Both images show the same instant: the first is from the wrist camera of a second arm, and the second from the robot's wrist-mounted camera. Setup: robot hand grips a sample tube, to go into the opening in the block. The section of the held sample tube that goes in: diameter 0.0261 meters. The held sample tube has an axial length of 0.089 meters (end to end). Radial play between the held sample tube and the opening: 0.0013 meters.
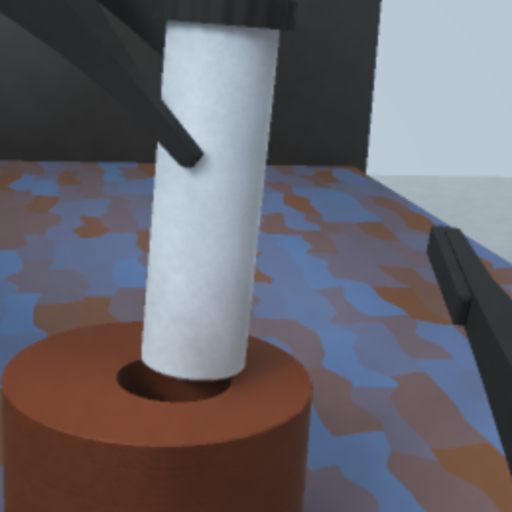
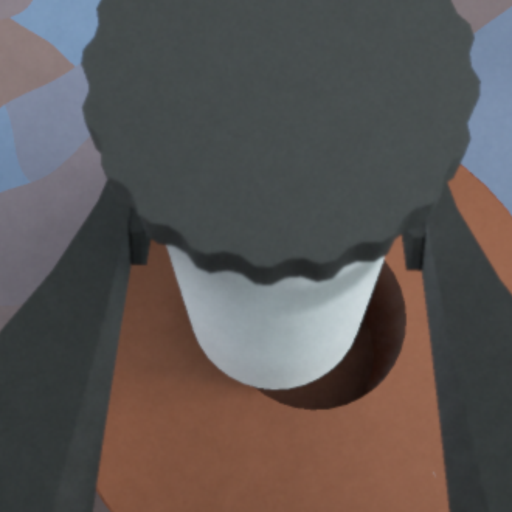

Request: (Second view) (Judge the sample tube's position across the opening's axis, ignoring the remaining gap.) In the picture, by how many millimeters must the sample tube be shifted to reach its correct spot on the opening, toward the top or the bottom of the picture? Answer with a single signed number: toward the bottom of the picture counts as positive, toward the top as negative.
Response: +1 mm
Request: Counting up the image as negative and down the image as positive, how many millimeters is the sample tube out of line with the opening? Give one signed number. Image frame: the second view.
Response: -1 mm
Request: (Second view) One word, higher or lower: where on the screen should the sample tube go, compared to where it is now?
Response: lower
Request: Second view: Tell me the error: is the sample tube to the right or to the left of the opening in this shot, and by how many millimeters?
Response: To the left, 6 millimeters
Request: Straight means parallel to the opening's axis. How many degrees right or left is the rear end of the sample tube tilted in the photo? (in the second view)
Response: 2.6° left.
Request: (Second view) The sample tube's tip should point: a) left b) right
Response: a
